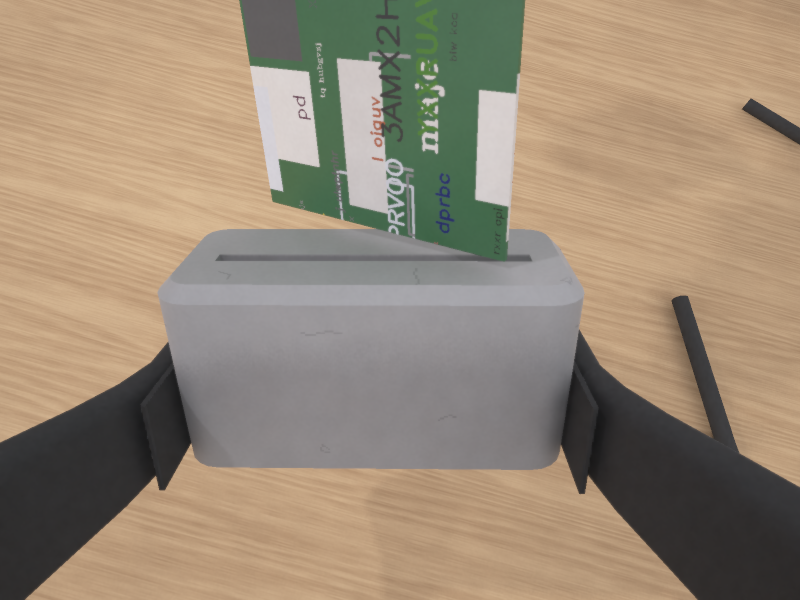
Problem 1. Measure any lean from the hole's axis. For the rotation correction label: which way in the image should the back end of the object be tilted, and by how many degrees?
Right, 2°
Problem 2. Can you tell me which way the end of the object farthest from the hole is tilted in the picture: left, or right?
Left
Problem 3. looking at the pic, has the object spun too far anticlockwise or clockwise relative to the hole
clockwise
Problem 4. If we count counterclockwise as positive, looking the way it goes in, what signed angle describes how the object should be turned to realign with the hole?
33°
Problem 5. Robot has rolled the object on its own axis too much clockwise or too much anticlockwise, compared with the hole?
clockwise
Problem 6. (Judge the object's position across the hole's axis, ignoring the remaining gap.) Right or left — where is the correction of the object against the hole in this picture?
Left
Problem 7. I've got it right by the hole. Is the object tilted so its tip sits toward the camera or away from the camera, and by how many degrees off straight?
Tip away from the camera, 5°
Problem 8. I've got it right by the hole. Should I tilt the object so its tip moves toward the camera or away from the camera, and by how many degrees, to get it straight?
Tip toward the camera, 5°
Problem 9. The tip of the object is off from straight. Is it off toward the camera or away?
away
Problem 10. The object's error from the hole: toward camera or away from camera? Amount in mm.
Away from camera, 9.6 mm.
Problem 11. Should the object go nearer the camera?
Yes
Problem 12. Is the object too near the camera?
No
